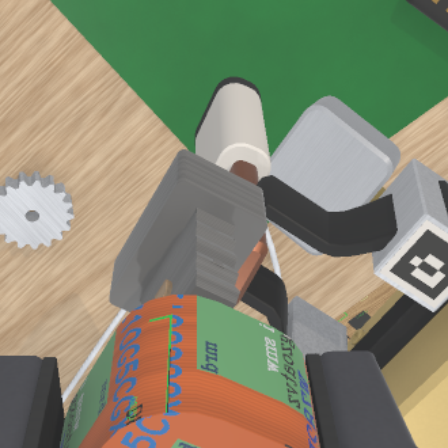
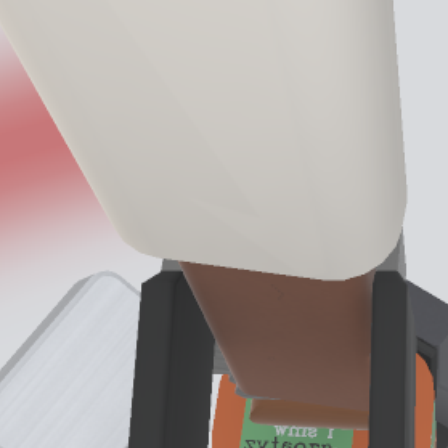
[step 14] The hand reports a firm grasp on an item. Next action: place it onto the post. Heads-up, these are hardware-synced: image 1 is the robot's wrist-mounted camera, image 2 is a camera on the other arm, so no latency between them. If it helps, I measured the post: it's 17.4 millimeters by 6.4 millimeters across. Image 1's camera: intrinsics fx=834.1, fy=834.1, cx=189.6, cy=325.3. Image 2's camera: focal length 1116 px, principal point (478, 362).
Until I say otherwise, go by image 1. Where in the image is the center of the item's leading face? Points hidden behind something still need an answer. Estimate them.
(186, 228)

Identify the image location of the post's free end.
(239, 277)

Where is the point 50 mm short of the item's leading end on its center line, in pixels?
(183, 396)

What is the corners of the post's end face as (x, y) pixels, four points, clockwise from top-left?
(247, 248), (261, 253), (231, 305), (217, 300)

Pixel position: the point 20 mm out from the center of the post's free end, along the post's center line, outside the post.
(243, 335)

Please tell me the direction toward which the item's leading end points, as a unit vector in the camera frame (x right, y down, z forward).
[0.01, -0.59, 0.81]

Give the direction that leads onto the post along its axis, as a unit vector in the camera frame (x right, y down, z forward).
[0.01, -0.59, 0.81]

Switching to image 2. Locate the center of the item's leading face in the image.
(279, 268)

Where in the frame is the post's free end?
(315, 382)

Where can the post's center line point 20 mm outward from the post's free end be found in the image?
(332, 439)

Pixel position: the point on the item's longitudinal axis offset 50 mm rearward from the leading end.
(323, 410)

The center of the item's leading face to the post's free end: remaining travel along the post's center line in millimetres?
2.8 mm

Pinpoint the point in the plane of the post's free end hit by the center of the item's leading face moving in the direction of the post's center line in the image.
(276, 257)

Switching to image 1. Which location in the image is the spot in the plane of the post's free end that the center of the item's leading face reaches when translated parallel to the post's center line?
(186, 220)

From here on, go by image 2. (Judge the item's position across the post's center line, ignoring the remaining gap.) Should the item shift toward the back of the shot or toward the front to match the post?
Toward the front

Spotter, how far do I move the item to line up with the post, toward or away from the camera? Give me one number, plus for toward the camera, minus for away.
+17.3 mm

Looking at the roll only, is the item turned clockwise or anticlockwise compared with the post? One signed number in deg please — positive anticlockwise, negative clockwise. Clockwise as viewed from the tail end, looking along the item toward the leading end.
-5

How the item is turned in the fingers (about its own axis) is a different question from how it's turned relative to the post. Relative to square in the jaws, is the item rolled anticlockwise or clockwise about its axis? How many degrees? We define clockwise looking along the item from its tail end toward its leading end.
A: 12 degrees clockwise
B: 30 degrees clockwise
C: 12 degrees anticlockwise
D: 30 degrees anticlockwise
B
